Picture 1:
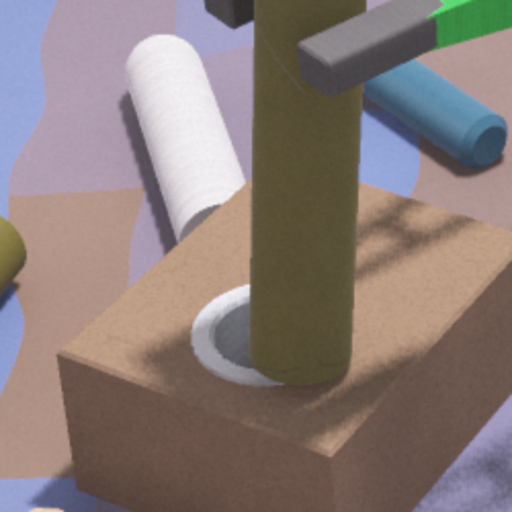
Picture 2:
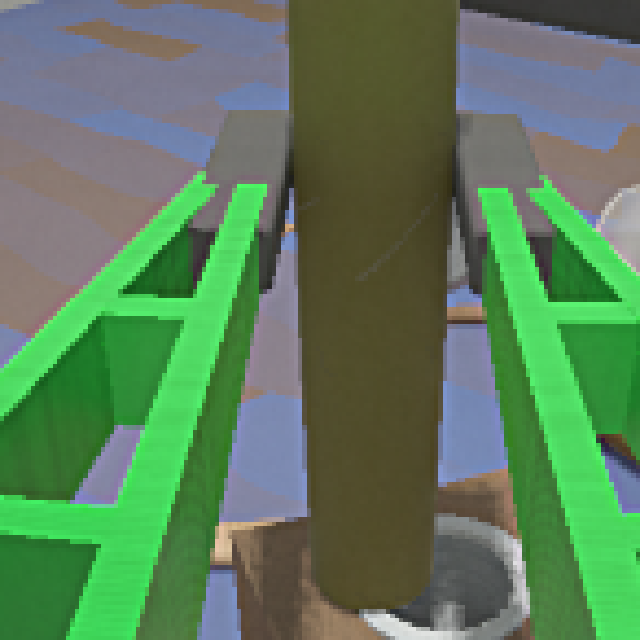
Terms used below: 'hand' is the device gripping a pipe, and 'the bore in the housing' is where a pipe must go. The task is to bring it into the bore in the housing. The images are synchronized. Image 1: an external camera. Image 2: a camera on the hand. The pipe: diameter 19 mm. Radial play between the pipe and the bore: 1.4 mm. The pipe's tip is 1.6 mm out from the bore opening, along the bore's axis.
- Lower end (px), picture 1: (300, 354)
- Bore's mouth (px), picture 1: (271, 330)
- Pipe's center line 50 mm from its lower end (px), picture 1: (307, 124)
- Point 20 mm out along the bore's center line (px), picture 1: (264, 245)
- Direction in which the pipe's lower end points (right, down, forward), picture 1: [-0.09, 0.84, 0.53]
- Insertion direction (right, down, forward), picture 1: [-0.01, 0.82, 0.57]
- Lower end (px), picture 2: (372, 565)
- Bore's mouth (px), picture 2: (443, 577)
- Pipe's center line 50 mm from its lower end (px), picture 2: (372, 314)
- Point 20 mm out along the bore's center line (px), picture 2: (449, 483)
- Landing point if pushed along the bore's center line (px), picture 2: (372, 572)
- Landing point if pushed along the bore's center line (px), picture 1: (300, 360)
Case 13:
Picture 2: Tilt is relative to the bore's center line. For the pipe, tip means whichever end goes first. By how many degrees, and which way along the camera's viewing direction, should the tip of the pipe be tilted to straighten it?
5° toward the camera
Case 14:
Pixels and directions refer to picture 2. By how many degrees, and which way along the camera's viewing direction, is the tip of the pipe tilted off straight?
5° away from the camera
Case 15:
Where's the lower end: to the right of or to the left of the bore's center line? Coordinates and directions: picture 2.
Left
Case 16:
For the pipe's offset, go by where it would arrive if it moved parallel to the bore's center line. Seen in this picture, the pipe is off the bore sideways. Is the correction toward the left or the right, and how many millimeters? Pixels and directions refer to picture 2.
Toward the right, 11.1 mm
